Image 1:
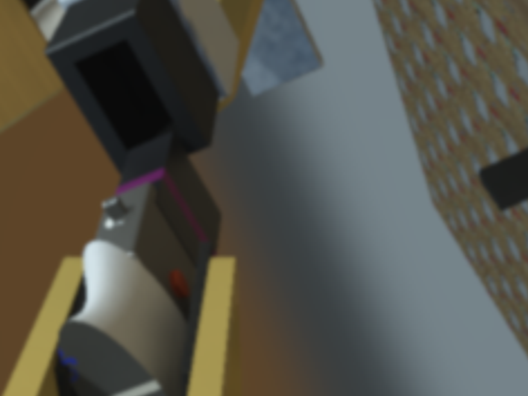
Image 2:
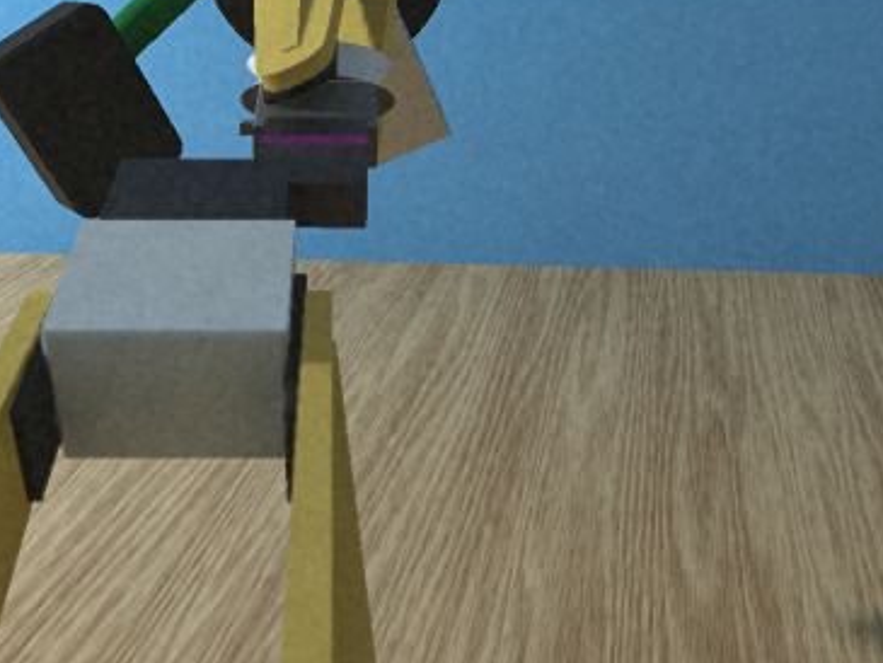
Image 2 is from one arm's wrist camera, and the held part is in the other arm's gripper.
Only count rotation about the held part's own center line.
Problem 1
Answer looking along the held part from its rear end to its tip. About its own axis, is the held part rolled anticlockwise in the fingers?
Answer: yes
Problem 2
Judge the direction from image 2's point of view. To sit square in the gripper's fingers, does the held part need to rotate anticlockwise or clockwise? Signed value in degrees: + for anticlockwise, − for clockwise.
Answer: 25
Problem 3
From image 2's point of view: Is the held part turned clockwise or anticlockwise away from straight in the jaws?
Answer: clockwise
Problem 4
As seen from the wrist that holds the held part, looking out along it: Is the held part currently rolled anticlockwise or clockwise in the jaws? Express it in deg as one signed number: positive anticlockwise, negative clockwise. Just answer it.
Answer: 25
